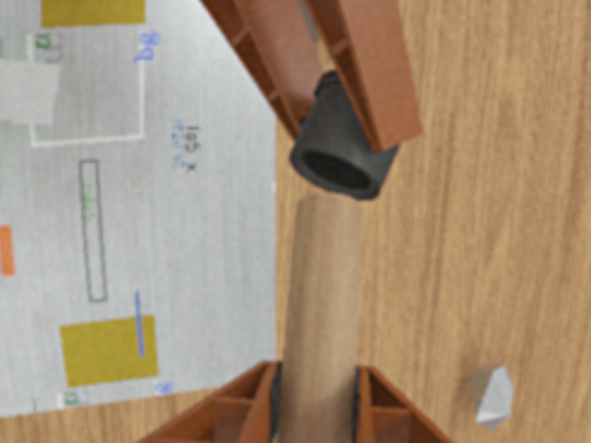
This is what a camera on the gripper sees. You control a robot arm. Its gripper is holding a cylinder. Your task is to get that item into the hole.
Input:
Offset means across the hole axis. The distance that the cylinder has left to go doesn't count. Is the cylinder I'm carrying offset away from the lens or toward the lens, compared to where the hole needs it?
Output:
It's offset toward the lens.

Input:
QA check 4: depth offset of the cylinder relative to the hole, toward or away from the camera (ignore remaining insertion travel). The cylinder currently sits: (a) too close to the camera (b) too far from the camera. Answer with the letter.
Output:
a

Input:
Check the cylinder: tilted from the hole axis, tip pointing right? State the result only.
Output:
No

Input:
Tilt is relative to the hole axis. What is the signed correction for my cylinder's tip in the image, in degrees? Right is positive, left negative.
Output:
17.5°

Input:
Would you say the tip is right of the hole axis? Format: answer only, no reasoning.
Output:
Yes

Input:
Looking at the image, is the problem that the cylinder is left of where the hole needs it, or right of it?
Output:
It's right of it.

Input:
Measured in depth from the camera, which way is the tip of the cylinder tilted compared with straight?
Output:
Away from the camera

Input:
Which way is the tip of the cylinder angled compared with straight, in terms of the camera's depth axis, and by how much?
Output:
Away from the camera, 9.7°

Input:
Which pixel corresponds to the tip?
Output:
[329, 209]

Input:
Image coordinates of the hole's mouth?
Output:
[333, 175]

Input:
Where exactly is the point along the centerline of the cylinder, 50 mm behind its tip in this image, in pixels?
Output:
[314, 421]

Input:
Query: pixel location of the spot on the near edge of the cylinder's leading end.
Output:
[335, 193]

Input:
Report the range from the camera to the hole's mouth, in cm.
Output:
16.7 cm

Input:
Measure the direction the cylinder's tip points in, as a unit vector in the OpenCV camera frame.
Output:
[0.06, -0.95, 0.30]

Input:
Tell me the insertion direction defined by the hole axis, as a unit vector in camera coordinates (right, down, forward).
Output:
[0.38, -0.91, 0.18]

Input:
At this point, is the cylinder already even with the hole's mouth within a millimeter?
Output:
No

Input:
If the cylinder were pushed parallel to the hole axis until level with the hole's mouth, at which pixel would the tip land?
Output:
[347, 170]

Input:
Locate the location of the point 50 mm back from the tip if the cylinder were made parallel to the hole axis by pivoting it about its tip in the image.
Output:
[243, 407]

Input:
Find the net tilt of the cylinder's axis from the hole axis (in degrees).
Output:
19.9°
